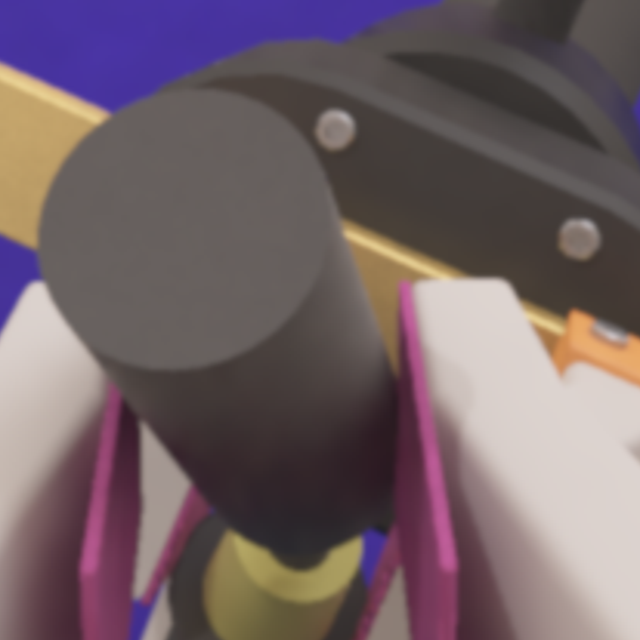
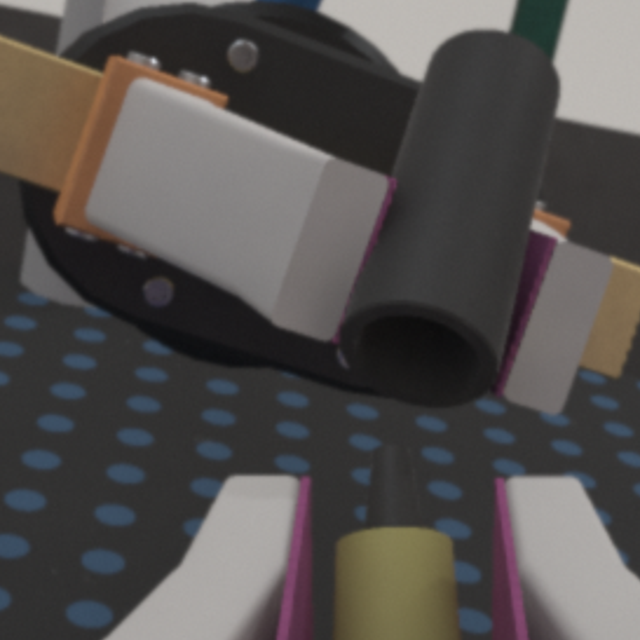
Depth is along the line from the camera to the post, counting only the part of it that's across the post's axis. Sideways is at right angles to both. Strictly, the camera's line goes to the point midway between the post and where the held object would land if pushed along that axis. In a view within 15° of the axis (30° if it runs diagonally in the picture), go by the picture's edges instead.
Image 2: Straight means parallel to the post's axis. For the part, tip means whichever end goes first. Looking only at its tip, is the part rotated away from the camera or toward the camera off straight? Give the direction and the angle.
Toward the camera, 16°
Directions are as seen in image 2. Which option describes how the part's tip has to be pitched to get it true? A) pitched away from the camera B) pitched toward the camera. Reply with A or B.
A
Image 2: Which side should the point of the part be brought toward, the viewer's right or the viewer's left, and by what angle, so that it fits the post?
The viewer's right, 14°
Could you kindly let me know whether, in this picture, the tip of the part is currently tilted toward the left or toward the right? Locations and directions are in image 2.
The tip is tilted toward the left.
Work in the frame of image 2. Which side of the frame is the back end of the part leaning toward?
Right
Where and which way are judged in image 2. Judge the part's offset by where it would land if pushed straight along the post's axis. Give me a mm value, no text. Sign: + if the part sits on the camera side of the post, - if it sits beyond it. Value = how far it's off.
-2
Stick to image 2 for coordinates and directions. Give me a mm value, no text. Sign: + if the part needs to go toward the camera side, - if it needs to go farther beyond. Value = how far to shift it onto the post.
2
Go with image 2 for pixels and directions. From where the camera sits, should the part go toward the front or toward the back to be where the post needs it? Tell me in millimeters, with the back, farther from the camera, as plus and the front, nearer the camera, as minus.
-2 mm
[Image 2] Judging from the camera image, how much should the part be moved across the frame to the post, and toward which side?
3 mm toward the left
